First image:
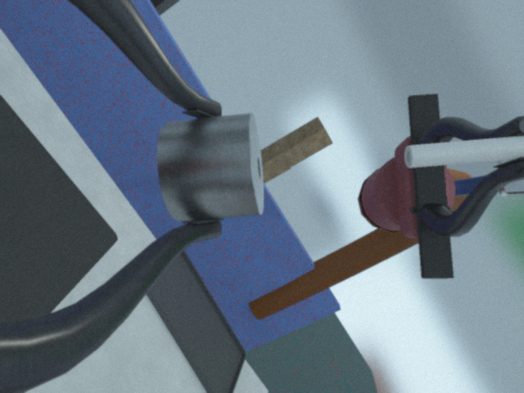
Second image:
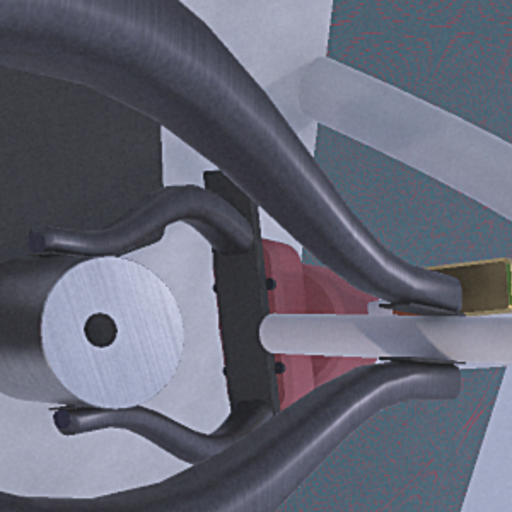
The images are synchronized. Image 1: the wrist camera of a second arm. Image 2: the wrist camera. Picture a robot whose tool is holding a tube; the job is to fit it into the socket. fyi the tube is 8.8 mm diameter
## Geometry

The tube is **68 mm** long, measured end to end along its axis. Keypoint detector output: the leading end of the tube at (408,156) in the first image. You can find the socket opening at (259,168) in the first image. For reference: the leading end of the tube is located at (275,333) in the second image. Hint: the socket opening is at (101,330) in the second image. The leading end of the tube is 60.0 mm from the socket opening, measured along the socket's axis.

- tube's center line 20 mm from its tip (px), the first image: (459,152)
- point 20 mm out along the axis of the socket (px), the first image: (308,163)
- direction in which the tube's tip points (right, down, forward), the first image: [-1.00, 0.08, 0.05]
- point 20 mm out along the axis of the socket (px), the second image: (155,332)
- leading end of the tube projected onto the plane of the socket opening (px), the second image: (93,327)
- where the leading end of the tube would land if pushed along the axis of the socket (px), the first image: (259,170)
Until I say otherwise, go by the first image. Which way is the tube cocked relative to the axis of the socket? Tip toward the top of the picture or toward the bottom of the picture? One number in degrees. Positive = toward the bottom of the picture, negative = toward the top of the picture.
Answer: -1
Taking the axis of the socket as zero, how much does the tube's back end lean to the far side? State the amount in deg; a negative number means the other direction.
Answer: 2
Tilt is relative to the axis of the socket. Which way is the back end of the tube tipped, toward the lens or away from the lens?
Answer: Away from the lens
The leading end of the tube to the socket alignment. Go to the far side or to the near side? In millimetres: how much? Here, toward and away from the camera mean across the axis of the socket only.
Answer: near side, 2 mm
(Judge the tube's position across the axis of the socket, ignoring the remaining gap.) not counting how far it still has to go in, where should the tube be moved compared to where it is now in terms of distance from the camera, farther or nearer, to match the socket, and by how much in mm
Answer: nearer, 2 mm
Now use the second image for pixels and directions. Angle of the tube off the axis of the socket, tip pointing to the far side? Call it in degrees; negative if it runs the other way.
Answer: 2
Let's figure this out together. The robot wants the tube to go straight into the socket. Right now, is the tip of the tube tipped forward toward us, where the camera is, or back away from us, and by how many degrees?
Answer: Back away from us, 2 degrees.
